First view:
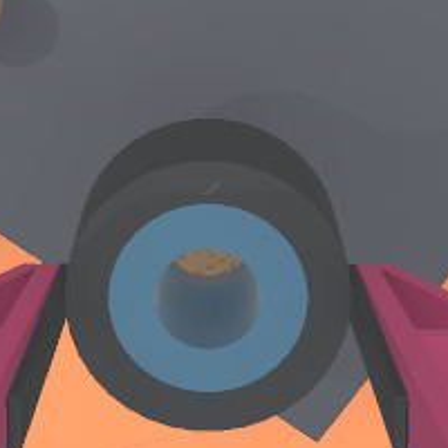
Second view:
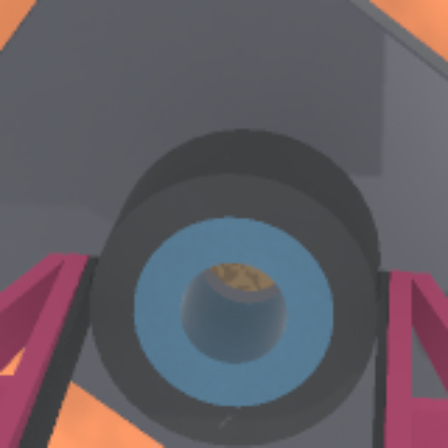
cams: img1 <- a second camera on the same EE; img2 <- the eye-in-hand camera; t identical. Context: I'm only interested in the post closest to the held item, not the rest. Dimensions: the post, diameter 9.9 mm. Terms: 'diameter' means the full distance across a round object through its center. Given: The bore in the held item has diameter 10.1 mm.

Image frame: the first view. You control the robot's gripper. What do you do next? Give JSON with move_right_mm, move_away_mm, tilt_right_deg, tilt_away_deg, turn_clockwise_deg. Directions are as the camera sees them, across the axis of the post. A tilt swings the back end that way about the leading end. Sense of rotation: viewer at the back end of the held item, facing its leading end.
{"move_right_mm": 0.0, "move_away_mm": 0.1, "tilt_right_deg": 0, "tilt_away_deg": 0, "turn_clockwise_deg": 0}
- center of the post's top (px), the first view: (208, 232)
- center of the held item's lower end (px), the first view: (208, 242)
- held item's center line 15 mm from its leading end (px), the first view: (208, 290)
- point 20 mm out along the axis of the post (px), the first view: (207, 297)
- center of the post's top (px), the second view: (250, 246)
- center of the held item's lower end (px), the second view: (247, 256)
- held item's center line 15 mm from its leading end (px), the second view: (235, 305)
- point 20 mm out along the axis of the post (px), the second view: (234, 309)
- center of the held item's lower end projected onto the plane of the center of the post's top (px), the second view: (250, 246)
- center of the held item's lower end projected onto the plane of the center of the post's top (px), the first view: (208, 232)
